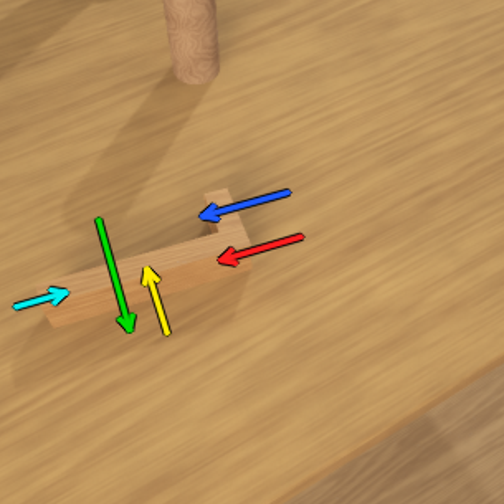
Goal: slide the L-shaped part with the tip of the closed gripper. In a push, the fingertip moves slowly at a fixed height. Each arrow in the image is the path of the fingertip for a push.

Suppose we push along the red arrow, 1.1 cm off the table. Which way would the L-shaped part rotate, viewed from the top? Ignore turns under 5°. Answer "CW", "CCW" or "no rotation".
no rotation
